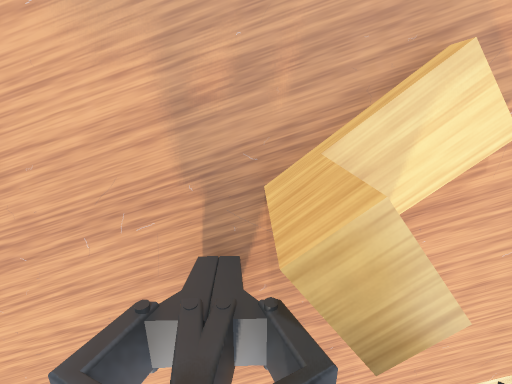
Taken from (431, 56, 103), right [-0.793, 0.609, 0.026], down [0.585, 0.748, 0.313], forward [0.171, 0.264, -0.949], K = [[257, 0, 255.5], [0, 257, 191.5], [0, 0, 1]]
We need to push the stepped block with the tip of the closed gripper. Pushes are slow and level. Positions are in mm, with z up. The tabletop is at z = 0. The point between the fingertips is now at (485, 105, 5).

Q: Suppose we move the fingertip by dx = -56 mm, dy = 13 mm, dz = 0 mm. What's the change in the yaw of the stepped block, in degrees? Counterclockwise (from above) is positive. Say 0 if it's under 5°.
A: 53

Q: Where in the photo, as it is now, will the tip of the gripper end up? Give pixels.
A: (342, 225)

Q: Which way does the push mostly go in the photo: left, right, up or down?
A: right

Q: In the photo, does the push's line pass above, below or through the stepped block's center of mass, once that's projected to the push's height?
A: Below it
